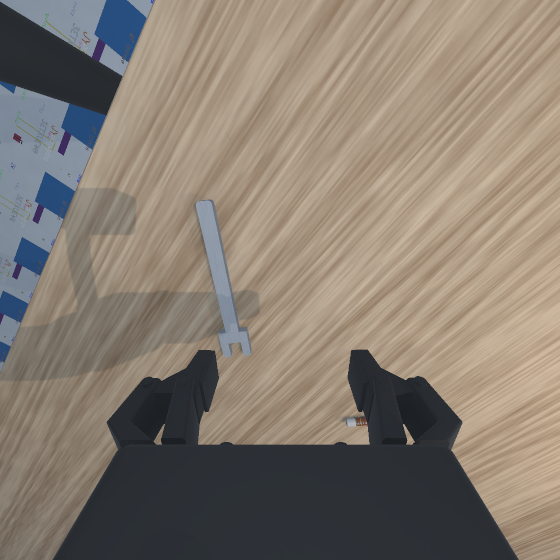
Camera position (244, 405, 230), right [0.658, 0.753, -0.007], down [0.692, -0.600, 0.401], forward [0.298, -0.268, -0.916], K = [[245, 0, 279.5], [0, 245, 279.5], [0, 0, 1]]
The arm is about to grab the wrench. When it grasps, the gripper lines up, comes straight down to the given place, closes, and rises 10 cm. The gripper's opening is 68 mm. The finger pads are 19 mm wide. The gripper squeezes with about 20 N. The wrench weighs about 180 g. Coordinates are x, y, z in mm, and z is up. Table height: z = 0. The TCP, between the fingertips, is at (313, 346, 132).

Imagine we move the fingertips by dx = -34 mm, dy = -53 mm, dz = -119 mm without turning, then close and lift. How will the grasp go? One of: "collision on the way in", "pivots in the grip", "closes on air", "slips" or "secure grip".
closes on air

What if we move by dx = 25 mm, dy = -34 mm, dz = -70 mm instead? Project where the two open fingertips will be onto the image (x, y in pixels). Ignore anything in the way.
(231, 343) and (311, 343)

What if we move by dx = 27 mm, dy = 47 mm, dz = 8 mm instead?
(325, 359) and (470, 358)
